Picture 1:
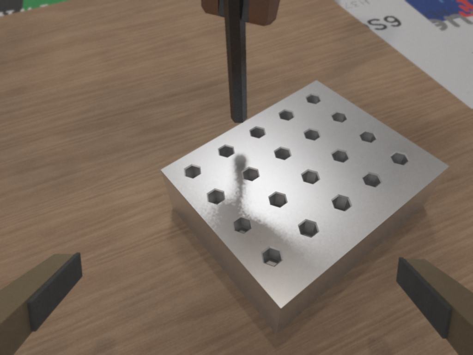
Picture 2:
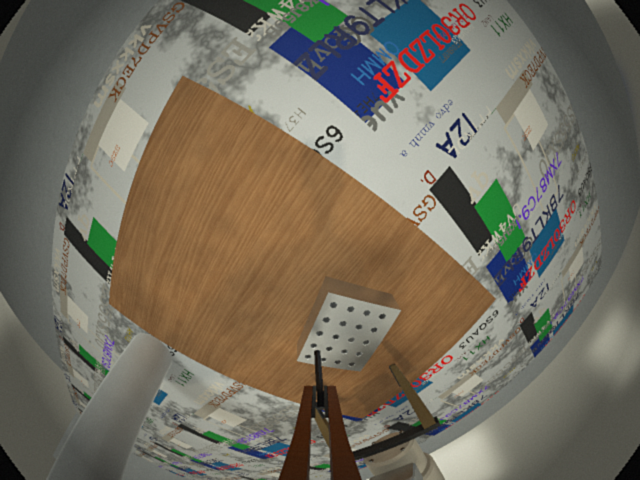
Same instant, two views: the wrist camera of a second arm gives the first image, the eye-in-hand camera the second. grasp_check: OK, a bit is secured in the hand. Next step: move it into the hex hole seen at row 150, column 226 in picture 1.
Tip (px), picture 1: (239, 118)
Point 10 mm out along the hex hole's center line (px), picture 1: (224, 133)
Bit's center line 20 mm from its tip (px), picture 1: (237, 74)
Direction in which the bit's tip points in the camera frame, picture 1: [0.04, 0.62, 0.79]
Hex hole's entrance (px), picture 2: (313, 346)
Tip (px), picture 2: (317, 351)
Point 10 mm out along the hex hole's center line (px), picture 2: (314, 353)
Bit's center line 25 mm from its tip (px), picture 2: (318, 374)
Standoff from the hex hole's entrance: 13.5 mm
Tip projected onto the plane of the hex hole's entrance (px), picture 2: (316, 341)
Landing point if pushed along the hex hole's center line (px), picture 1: (240, 143)

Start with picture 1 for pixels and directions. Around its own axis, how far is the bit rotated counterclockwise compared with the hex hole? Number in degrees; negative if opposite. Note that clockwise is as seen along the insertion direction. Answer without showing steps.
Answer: +20

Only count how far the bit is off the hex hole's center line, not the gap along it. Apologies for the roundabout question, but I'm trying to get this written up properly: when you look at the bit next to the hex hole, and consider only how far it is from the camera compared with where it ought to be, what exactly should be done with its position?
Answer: Move it closer to the camera

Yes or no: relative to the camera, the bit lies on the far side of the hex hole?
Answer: Yes

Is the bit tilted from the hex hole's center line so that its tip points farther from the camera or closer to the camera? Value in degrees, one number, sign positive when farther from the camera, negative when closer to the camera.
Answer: 0

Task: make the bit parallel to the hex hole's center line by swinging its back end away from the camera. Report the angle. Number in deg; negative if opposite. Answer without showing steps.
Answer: 0

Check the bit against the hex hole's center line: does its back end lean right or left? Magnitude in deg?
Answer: 0 deg
